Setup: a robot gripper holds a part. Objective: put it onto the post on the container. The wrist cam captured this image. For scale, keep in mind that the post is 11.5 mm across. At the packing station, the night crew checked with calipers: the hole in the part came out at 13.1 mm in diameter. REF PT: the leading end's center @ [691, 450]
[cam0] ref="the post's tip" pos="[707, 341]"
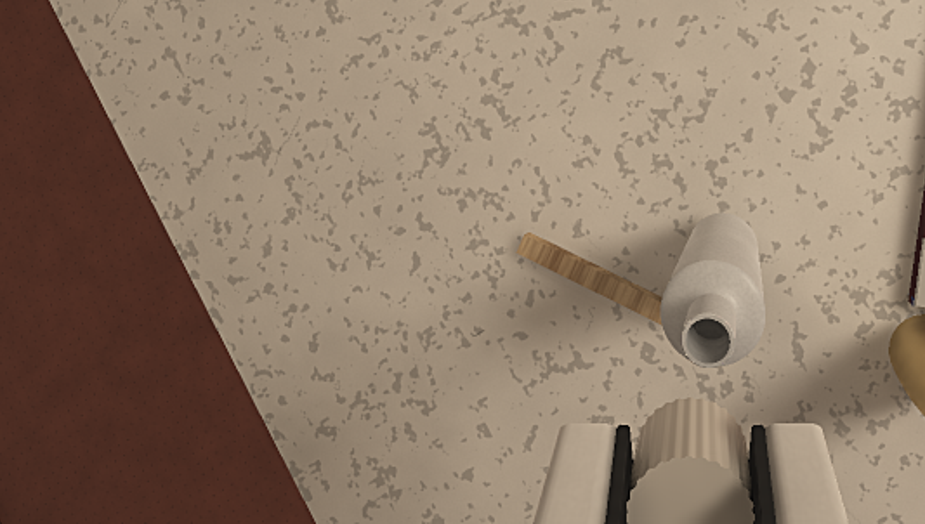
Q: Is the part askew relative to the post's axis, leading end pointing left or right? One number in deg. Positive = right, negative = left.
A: -5.5

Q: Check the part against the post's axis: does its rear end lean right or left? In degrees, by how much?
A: 5.5 deg right

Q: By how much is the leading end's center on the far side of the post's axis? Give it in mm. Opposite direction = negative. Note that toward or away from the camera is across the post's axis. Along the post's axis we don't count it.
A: 5

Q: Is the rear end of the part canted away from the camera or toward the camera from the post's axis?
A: Away
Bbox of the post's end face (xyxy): [681, 313, 735, 368]
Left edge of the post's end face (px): [681, 335]
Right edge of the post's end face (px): [734, 346]
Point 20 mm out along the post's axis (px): [700, 388]

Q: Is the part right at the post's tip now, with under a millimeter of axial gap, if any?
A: No
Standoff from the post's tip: 29 mm
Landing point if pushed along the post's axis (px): [705, 363]
